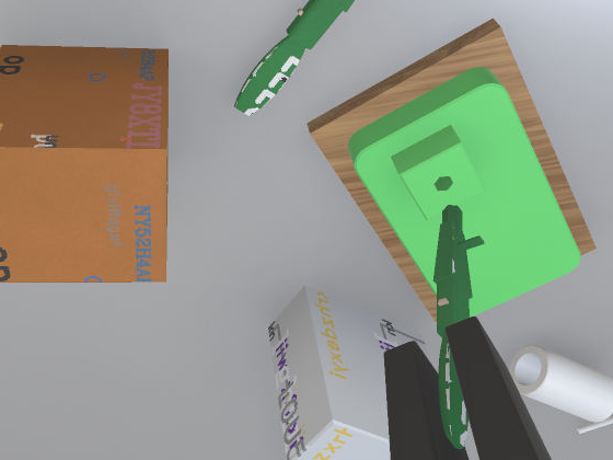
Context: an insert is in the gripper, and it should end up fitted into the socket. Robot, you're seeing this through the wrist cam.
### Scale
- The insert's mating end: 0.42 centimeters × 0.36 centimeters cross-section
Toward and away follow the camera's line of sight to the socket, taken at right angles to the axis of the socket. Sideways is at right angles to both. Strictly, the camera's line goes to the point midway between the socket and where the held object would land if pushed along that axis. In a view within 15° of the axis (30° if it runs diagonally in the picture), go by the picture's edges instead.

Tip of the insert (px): (452, 210)
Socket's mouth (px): (443, 183)
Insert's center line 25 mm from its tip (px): (453, 301)
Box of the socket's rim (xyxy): [434, 176, 452, 190]
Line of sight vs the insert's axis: 44°
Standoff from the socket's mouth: 10.2 mm
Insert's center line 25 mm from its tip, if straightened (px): (491, 289)
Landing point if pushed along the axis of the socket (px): (438, 184)
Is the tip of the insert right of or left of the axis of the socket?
Left
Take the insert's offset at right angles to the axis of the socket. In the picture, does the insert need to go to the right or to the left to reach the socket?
It needs to go to the right.
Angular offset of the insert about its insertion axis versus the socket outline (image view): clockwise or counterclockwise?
counterclockwise
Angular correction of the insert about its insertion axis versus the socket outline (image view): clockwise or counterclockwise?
clockwise
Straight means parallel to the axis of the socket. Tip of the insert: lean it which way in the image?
Left
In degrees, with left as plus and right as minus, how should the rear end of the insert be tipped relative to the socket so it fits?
-17°
